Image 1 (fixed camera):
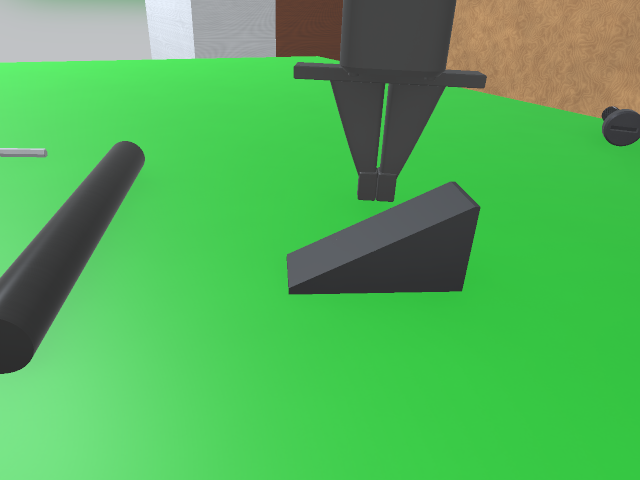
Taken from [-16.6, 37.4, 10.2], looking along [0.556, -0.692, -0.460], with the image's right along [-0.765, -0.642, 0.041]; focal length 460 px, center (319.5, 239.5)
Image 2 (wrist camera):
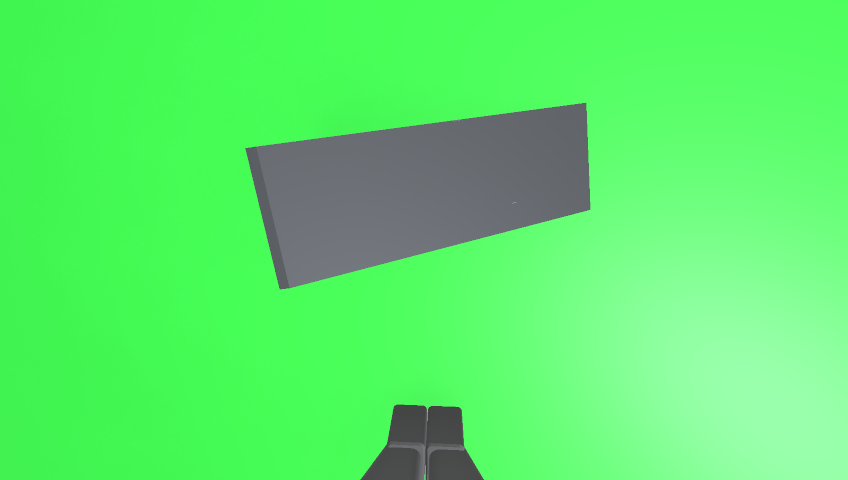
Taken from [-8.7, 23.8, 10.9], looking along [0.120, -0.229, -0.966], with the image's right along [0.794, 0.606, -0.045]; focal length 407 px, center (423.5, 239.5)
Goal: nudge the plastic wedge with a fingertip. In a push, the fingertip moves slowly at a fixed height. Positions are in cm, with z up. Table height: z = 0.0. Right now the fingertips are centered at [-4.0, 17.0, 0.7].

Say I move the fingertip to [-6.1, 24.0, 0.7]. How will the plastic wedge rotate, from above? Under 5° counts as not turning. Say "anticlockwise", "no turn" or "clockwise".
anticlockwise
